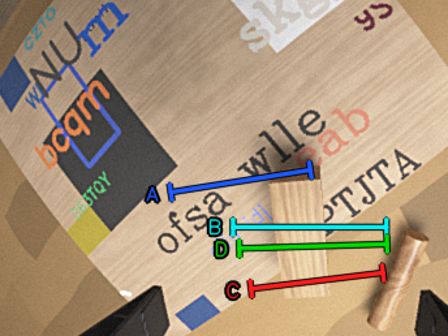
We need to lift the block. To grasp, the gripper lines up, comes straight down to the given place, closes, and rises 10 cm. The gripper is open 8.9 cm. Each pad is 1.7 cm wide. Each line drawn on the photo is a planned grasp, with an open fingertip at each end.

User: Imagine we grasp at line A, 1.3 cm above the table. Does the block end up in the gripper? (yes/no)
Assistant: no
